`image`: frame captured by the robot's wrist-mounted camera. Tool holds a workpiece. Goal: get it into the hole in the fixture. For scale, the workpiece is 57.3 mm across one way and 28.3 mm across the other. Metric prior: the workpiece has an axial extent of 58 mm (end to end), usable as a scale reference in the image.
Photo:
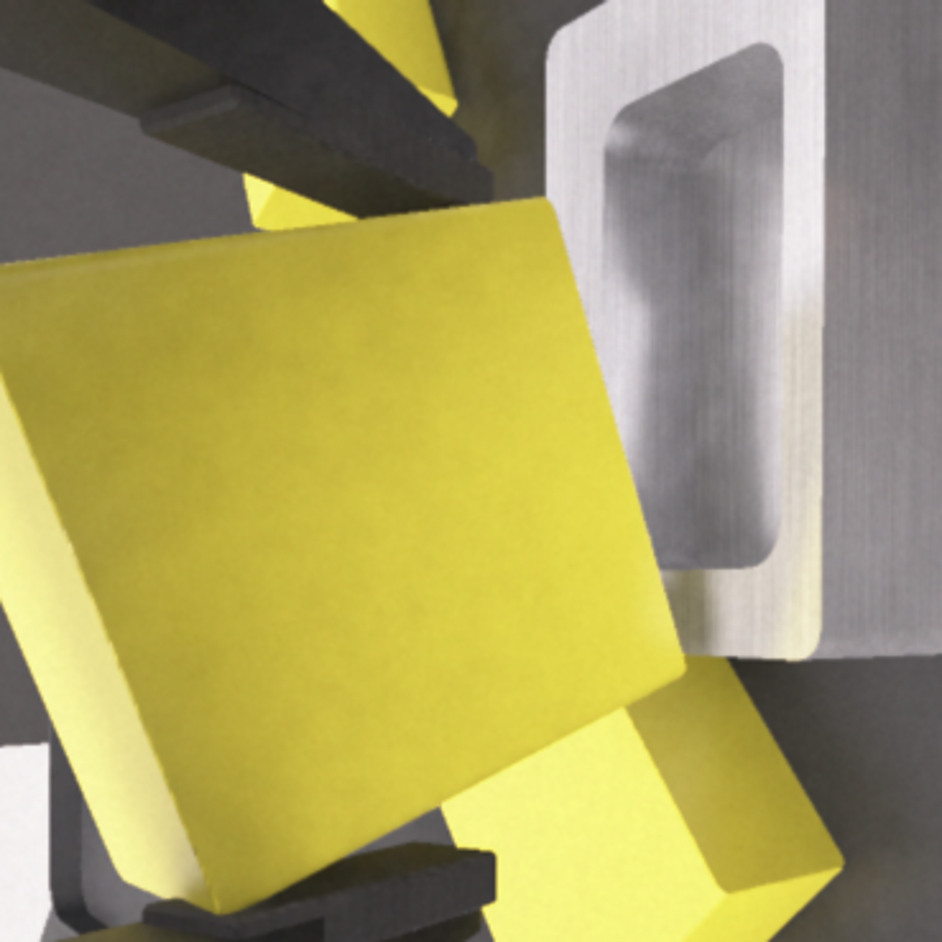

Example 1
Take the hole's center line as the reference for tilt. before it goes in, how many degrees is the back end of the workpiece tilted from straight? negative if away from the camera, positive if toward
+5°
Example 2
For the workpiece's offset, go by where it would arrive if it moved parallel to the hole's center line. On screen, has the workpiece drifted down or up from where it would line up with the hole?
Down
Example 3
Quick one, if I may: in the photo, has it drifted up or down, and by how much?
Down, 19.8 mm
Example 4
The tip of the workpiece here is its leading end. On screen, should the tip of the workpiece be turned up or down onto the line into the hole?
down
